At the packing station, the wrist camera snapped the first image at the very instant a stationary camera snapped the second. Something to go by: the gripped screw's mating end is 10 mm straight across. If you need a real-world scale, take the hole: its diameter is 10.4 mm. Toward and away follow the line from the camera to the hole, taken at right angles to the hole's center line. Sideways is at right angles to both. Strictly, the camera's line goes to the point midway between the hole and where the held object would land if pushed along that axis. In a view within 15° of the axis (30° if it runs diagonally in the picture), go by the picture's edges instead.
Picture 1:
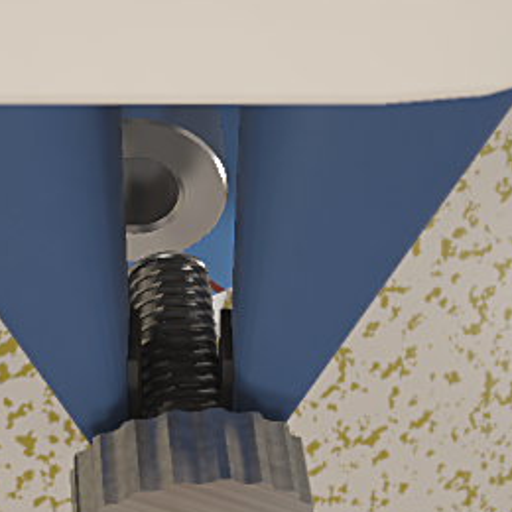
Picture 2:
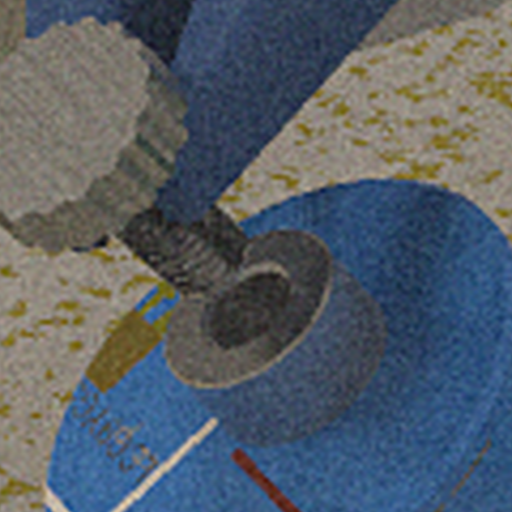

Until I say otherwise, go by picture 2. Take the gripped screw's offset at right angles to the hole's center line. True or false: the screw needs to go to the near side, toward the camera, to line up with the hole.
False
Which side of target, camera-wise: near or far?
Near.
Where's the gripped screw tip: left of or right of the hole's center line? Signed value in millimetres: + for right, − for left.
+0.4
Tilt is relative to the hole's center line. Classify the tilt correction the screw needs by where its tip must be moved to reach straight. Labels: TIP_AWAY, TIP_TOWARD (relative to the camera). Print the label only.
TIP_TOWARD
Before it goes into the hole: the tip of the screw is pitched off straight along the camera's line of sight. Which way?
Away from the lens
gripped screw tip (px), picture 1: (165, 275)
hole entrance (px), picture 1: (135, 196)
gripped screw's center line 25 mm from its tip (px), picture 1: (188, 474)
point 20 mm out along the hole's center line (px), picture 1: (138, 321)
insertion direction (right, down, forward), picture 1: [-0.04, -0.77, 0.63]
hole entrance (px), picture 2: (246, 305)
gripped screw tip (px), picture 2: (211, 261)
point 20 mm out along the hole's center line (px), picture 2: (144, 194)
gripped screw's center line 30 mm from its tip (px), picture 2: (57, 123)
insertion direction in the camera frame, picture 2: [0.62, 0.59, 0.51]
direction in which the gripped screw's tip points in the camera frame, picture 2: [0.62, 0.47, 0.63]
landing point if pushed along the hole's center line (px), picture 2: (264, 320)
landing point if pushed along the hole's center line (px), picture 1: (162, 213)
